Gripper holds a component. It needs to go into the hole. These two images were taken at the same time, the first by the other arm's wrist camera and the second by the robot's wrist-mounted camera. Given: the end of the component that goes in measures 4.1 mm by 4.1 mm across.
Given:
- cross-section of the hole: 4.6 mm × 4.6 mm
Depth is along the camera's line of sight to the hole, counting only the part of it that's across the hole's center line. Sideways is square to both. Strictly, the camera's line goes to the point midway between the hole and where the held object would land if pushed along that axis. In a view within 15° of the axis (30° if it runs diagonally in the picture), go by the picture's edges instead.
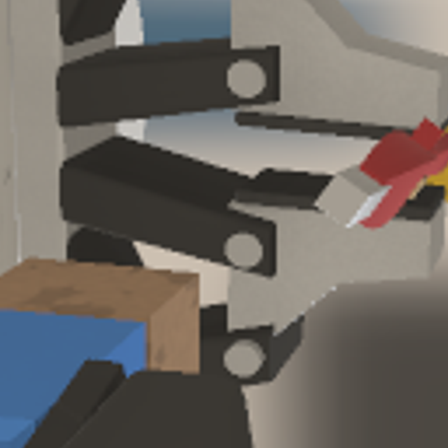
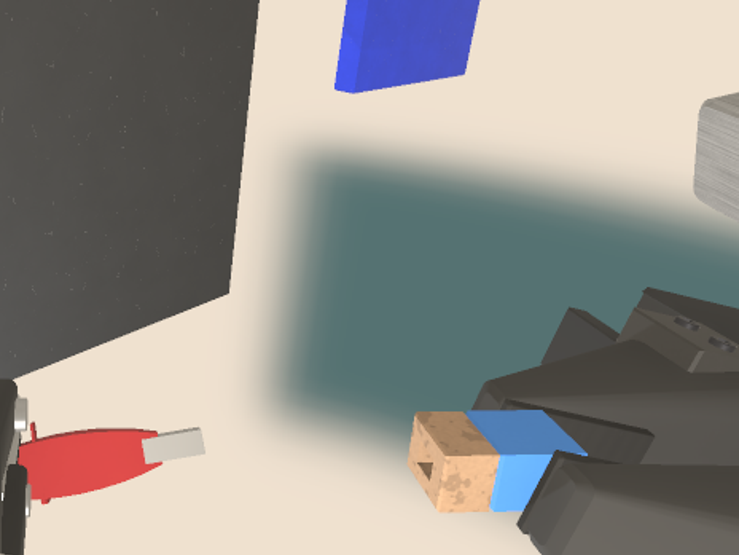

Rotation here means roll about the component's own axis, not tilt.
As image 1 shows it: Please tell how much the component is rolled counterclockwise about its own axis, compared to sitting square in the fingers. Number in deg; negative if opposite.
-31

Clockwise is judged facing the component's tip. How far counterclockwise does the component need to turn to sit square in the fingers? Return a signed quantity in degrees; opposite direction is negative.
31

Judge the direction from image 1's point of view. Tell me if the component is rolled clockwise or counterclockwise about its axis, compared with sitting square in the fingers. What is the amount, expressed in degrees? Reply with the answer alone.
31° clockwise

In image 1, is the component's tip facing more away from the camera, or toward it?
toward
